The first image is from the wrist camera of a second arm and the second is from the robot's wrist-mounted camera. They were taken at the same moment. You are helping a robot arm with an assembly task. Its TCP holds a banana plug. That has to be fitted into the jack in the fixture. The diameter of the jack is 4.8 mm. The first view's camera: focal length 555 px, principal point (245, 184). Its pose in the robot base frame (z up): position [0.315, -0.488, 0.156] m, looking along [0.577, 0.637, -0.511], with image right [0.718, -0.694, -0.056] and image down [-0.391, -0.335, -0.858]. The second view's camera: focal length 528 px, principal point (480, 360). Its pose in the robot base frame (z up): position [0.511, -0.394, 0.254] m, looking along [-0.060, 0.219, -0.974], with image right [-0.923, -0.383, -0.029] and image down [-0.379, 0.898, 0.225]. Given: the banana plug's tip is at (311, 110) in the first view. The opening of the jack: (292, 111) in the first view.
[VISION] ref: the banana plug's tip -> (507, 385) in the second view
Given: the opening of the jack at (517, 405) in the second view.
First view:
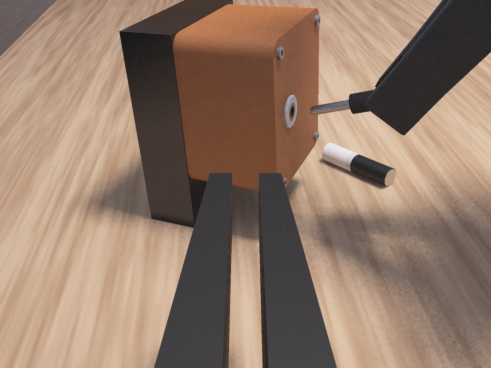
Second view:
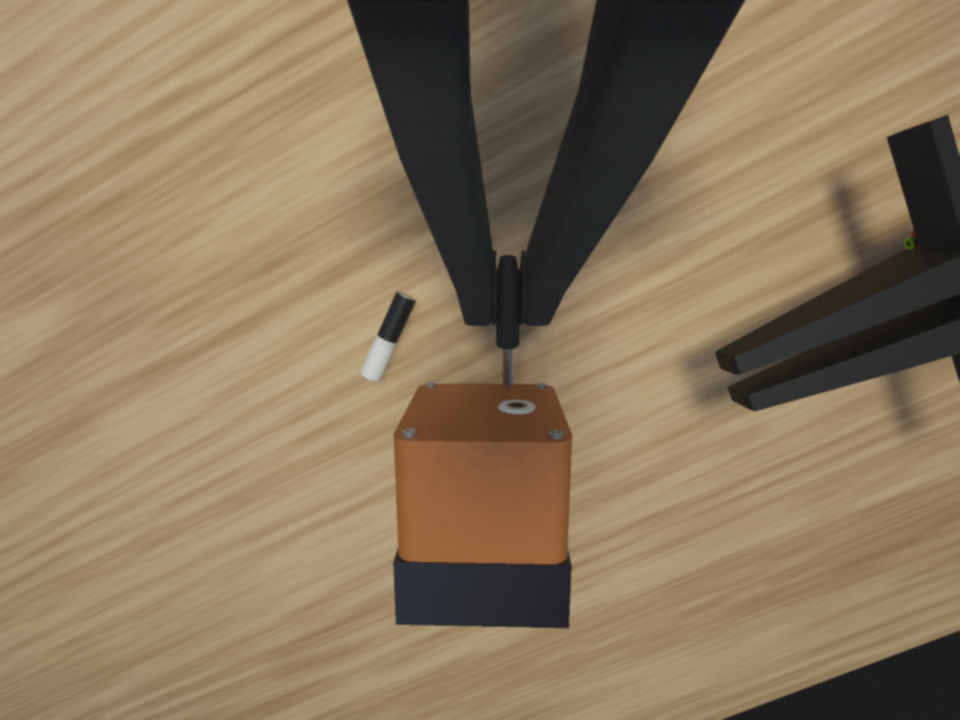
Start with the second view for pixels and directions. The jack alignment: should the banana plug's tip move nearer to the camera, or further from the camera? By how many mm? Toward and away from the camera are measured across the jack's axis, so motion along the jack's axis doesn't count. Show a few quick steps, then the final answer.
The second view: leading end at (507, 385), jack at (517, 405)
The first view: leading end at (311, 110), jack at (292, 111)
Let g be the gap along the axis, d the offset away from the second view's camera, and s the offset to the right in the second view
s ≈ -3.7 mm
In the second view it looks 7.2 mm out along the axis: 0.95 g + 0.31 d = 7.2
In the first view it looks -1.4 mm across the axis (down is positive): 0.92 d + 0.39 s = -1.4
Solving: g = 7.6 mm, d = 0.0 mm
Answer: 0.0 mm
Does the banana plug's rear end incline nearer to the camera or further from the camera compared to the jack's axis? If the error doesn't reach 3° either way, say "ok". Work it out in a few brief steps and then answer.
If it were straight, the banana plug would be seen about 74° from end-on
It's seen about 58° from end-on
Its rear end leans 74 - 58 = 16° nearer to the camera, so its leading end points further from the camera
Answer: nearer
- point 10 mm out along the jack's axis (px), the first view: (314, 114)
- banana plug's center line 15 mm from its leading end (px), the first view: (345, 105)
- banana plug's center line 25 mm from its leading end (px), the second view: (507, 326)
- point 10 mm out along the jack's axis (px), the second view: (517, 380)
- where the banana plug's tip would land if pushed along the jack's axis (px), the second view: (507, 404)
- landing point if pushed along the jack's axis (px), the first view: (295, 108)
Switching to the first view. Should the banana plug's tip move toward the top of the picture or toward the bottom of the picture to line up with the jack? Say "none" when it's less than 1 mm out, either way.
down
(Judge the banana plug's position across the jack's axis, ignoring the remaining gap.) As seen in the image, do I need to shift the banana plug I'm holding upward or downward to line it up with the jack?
downward
